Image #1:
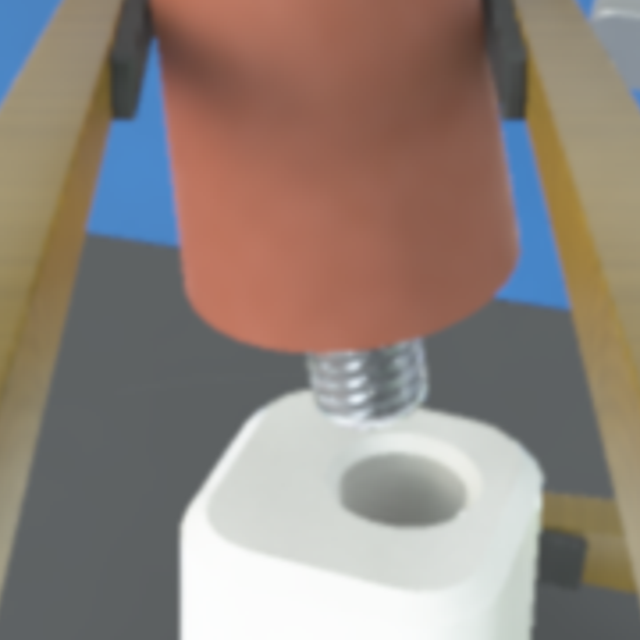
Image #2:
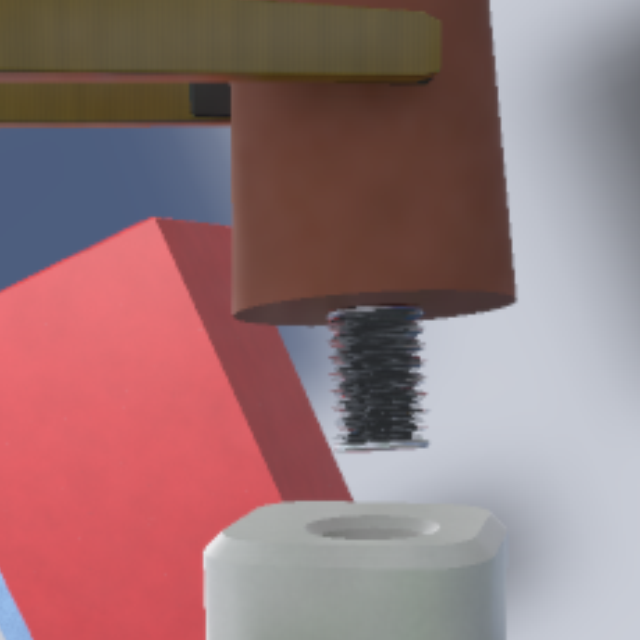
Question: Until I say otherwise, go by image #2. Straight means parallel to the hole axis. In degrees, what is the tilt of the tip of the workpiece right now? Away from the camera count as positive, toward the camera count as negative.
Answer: -9°

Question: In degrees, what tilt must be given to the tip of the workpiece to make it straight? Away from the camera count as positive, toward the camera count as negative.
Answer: +9°

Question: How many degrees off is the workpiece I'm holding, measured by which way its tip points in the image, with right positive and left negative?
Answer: 3°

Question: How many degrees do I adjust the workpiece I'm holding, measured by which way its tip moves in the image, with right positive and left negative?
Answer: -3°

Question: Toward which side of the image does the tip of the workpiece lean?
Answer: Right

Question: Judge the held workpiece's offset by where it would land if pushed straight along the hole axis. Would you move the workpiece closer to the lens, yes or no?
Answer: Yes

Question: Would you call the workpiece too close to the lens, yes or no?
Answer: No

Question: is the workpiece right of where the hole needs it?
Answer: yes

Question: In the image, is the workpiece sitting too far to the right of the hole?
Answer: Yes

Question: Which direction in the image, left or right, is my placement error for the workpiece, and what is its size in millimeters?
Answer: Right, 1.1 mm
